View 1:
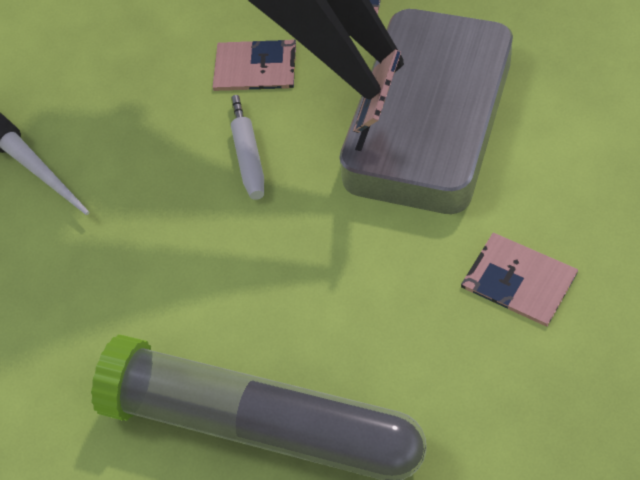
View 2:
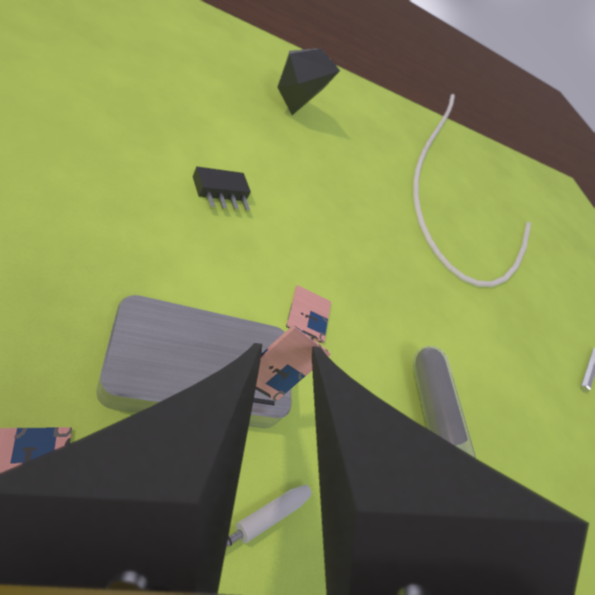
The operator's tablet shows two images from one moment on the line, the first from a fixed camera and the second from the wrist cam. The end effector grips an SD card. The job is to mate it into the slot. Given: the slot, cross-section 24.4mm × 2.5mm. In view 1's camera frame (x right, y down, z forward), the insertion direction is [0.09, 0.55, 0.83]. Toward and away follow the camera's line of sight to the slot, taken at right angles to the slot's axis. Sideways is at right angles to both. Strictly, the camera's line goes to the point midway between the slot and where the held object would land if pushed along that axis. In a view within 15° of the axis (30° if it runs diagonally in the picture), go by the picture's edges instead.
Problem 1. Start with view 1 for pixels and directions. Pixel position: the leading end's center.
(365, 100)
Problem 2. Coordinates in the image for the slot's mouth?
(367, 124)
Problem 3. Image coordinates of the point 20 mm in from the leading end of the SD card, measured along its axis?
(378, 91)
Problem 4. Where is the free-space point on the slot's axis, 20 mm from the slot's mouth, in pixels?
(364, 88)
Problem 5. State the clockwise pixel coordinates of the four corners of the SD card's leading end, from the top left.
(373, 68), (379, 70), (357, 133), (352, 131)
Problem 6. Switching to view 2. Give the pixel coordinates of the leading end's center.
(256, 389)
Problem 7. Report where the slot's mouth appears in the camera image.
(249, 399)
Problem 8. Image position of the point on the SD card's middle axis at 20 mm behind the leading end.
(291, 358)
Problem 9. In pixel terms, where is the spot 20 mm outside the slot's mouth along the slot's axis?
(267, 380)
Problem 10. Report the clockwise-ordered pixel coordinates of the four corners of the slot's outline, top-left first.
(223, 392), (274, 400), (274, 405), (222, 398)
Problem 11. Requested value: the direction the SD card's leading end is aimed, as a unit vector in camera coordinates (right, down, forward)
[-0.73, 0.66, 0.18]
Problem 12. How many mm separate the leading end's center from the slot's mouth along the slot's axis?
11.7 mm
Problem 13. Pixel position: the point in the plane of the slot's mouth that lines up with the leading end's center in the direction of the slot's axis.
(246, 399)
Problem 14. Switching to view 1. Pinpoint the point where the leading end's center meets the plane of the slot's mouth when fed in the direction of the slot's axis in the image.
(367, 121)
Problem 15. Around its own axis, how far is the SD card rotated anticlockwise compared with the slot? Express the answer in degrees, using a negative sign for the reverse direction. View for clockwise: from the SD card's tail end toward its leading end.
0
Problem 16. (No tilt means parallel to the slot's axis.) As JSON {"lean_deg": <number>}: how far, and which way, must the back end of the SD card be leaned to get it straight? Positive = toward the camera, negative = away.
{"lean_deg": -33}
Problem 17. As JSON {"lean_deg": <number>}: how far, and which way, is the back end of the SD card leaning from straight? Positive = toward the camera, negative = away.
{"lean_deg": 33}
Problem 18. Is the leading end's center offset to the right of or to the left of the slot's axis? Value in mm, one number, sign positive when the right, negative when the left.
0.1
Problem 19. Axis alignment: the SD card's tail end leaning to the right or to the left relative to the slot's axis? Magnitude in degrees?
13° right
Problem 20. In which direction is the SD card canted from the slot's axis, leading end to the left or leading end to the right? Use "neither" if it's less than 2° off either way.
Left
